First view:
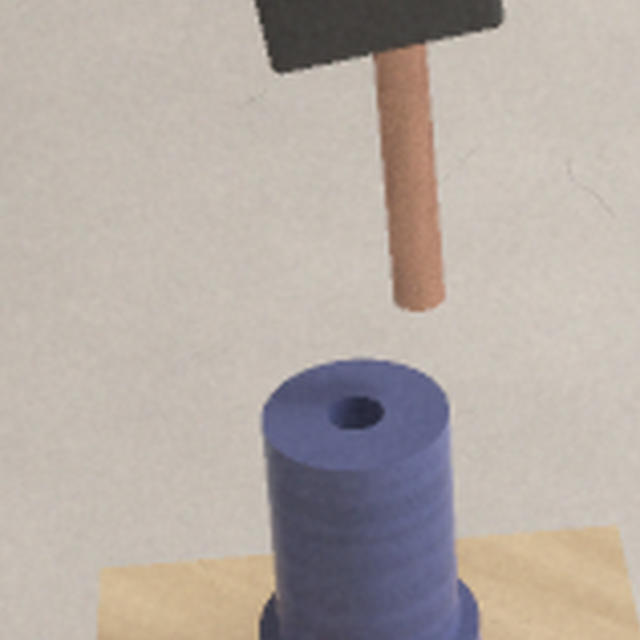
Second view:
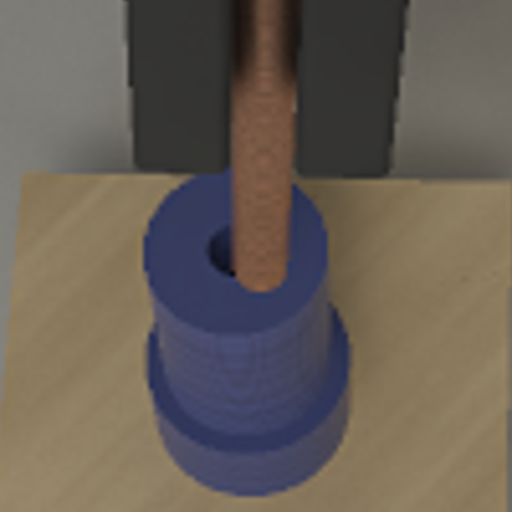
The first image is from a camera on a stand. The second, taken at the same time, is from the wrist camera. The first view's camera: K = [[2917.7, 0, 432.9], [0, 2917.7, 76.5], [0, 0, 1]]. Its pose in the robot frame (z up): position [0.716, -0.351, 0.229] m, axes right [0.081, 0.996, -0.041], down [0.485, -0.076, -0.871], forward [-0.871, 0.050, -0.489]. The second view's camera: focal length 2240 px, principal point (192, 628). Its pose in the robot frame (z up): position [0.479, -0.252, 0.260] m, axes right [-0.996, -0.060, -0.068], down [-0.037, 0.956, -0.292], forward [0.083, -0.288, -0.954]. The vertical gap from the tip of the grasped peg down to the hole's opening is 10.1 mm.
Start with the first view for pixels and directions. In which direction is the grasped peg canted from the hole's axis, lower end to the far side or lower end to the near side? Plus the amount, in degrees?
2.8° to the near side
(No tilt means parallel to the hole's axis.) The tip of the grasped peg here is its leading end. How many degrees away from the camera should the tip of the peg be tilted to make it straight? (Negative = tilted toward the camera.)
2.8°
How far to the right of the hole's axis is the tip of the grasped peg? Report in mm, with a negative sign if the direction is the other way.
6.6
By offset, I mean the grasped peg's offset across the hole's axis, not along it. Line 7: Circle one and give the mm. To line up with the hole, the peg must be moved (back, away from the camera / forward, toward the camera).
Forward, toward the camera, 3.3 mm
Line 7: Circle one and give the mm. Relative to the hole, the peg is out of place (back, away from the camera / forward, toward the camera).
Back, away from the camera, 3.3 mm
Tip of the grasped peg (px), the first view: (419, 297)
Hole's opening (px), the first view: (355, 413)
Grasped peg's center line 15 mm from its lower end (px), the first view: (408, 154)
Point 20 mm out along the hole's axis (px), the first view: (343, 231)
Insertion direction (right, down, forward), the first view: [0.04, 0.87, 0.49]
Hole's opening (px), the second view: (235, 250)
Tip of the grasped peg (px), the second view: (260, 267)
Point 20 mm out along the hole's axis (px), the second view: (223, 144)
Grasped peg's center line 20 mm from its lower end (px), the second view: (263, 151)
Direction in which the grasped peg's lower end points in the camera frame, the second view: [0.02, 0.31, 0.95]
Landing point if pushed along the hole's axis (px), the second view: (264, 315)
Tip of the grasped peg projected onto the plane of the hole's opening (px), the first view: (424, 388)
